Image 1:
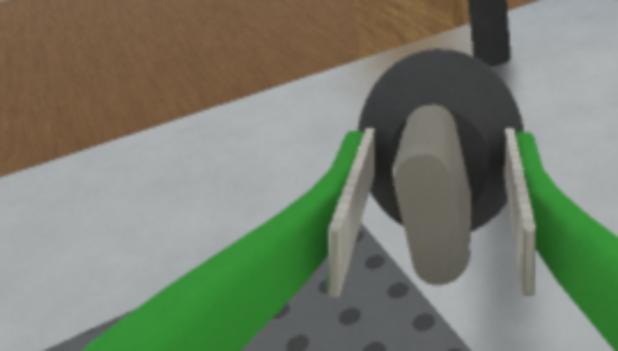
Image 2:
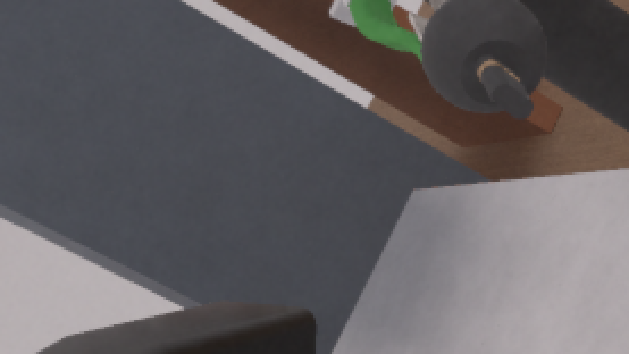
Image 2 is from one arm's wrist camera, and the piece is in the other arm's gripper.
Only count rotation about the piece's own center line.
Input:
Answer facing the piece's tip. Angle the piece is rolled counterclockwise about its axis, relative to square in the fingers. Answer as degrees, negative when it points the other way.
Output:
-13.9
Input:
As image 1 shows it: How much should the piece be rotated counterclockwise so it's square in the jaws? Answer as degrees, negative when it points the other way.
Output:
-13.9
